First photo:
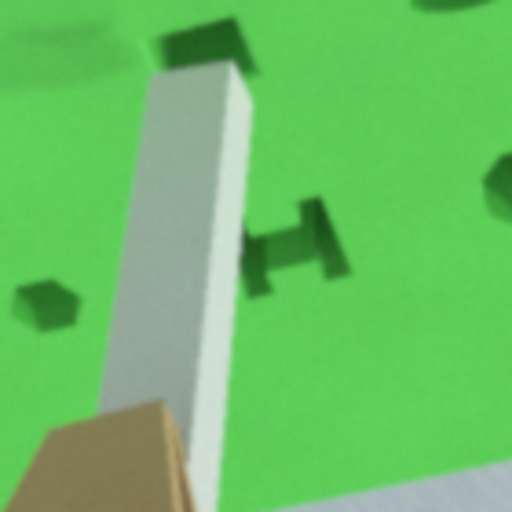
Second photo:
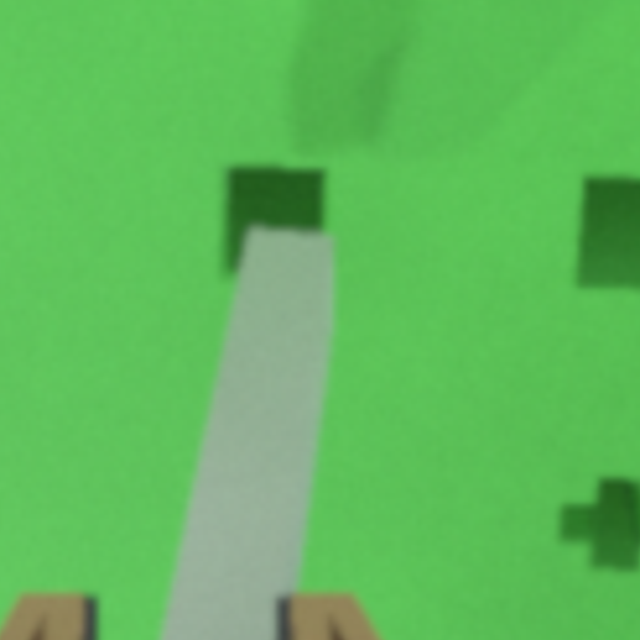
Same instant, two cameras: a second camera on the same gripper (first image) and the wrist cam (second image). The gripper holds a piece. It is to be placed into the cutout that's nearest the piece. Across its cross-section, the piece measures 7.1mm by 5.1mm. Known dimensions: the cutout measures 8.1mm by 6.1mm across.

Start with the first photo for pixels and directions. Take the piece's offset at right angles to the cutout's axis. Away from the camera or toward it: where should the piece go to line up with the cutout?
Away from it
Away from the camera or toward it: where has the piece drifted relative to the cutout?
Toward it
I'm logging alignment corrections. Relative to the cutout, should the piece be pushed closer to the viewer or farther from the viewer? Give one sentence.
It should be pushed farther from the viewer.
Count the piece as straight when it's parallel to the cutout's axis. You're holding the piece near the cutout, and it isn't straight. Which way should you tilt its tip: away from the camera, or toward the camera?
away
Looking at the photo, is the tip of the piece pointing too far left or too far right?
It's pointing too far right.
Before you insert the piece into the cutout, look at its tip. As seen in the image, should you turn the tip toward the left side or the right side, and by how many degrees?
The left side, 5.5 degrees
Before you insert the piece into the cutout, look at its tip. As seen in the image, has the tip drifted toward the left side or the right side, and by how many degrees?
The right side, 5.5 degrees
